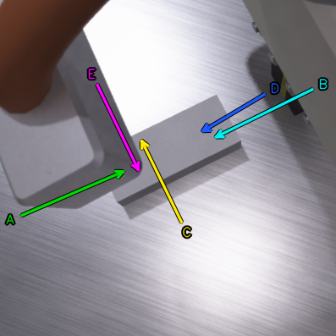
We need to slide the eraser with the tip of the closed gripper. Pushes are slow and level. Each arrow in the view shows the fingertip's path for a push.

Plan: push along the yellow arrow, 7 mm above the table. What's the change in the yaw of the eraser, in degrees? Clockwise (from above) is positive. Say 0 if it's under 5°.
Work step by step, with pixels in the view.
The push goes from [181, 222] to [141, 141].
In the view, it goes mostly up.
The center of mass is at [169, 150].
The push's line passes left of the center of mass.
Pushing up, left of the center of mass, turns it clockwise.
Answer: 51
